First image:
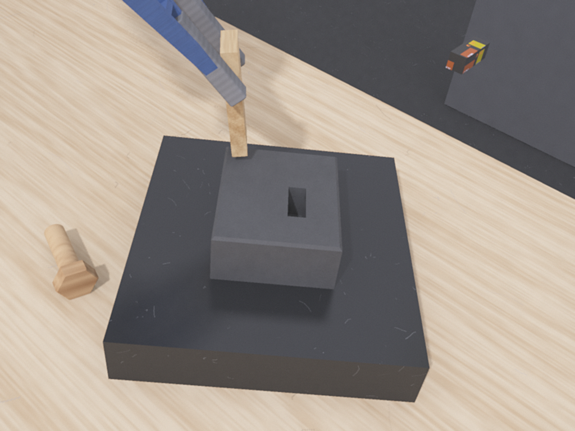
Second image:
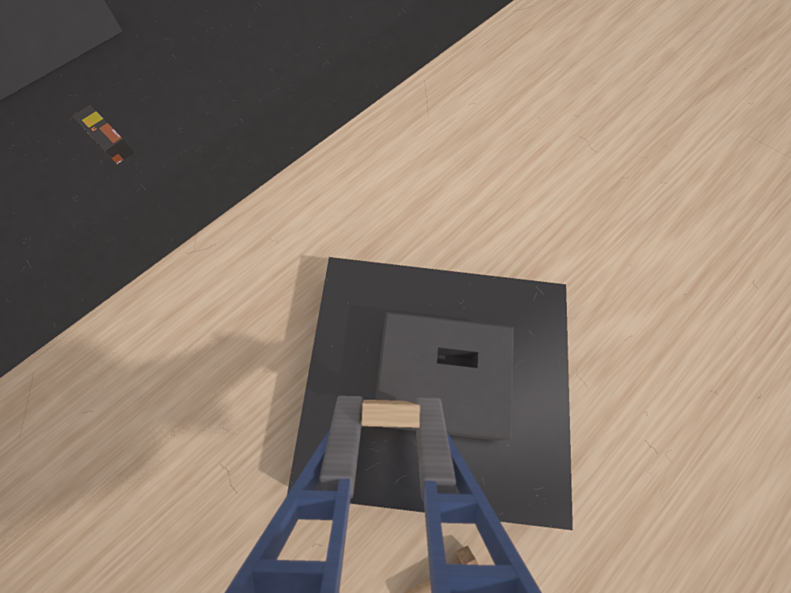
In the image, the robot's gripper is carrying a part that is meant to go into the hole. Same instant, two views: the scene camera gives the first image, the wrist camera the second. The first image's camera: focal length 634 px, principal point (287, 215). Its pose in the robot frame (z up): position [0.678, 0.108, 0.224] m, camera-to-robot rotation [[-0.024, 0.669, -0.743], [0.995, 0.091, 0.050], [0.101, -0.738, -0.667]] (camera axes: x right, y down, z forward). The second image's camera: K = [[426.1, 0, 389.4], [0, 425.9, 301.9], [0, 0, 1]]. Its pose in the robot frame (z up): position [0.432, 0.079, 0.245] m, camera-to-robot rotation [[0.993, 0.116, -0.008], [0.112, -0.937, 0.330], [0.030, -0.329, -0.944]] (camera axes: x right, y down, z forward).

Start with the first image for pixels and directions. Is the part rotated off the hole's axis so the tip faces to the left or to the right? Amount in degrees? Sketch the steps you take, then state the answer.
Tip at (239, 143)
50 mm back along its center line: (229, 48)
If it were straight, that would be at (245, 47)
The difference has a component of 15.4 px to the left
At about 2.39 px/mm, that's 15.4 / 2.39 = 6.4 mm
Its tail end leans asin(6.4 / 50) = 7° that way, so its tip points to the right
=> 7° right
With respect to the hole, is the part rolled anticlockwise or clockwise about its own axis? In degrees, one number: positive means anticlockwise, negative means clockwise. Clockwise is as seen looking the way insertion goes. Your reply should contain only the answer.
5
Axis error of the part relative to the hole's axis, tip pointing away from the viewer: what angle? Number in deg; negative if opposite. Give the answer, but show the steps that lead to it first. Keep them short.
If it were straight, the part would be seen about 54° from end-on
It's seen about 52° from end-on
Its tail end leans 54 - 52 = 2° toward the viewer, so its tip points away from the viewer
=> 2
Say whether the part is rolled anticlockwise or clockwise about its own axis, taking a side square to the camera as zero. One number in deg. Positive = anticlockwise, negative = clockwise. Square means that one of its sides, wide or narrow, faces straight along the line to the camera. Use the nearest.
-3
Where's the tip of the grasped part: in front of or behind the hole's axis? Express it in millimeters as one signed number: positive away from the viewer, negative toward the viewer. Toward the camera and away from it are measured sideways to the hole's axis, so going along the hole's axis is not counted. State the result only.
32.2
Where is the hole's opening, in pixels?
(297, 201)
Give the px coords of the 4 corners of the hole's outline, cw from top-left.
(288, 186), (306, 188), (306, 217), (287, 216)
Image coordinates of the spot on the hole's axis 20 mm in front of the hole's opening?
(302, 166)
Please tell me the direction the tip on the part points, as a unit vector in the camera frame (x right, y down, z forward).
[0.03, 0.72, 0.70]
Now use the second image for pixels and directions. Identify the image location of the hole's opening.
(457, 357)
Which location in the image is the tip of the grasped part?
(384, 408)
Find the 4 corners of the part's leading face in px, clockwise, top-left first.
(363, 399), (405, 401), (404, 417), (362, 415)
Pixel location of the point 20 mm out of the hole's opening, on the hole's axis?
(465, 348)
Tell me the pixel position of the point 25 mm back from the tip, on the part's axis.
(386, 411)
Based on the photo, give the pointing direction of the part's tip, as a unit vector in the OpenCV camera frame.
[-0.06, 0.20, 0.98]
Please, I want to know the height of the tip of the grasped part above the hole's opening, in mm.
4.7
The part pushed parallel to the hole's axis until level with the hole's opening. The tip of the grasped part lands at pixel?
(383, 409)
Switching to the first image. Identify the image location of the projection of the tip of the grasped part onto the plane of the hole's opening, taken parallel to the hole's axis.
(239, 151)
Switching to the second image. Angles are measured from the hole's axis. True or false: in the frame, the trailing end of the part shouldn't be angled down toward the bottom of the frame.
True
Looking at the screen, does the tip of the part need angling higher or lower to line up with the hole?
Lower
